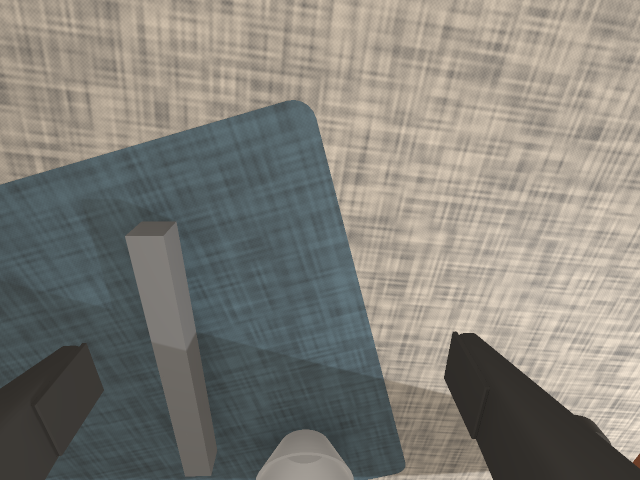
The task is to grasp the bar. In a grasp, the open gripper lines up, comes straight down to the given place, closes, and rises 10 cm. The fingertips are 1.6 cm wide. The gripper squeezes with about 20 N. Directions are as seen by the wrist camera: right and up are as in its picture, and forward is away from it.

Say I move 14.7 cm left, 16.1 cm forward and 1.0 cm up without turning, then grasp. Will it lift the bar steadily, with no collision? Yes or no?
No
